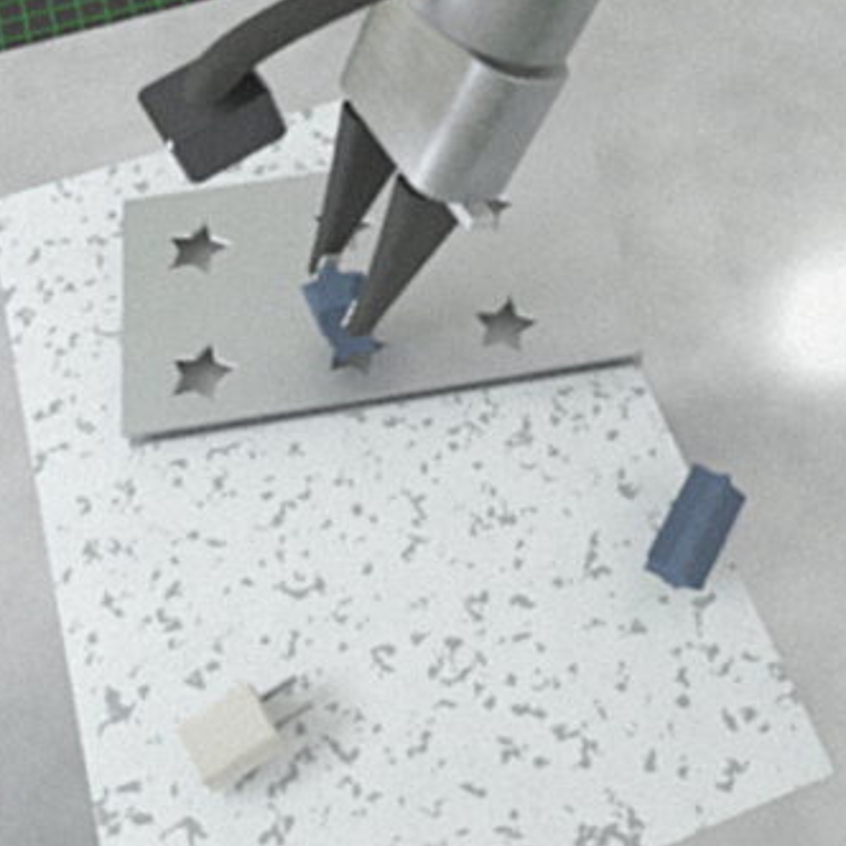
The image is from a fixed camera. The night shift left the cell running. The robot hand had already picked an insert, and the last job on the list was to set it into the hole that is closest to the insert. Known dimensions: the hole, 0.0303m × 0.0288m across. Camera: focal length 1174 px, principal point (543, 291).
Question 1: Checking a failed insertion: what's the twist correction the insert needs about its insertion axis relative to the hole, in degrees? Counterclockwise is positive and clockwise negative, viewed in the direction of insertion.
-23°
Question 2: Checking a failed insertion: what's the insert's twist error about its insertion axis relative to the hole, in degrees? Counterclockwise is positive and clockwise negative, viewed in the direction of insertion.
23°
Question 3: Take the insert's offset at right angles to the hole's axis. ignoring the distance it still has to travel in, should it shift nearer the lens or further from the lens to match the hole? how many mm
nearer the lens, 3.6 mm
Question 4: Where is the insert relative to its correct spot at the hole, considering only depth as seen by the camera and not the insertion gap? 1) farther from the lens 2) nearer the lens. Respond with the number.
1
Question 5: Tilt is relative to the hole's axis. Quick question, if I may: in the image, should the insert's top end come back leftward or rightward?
It should come back 3° rightward.
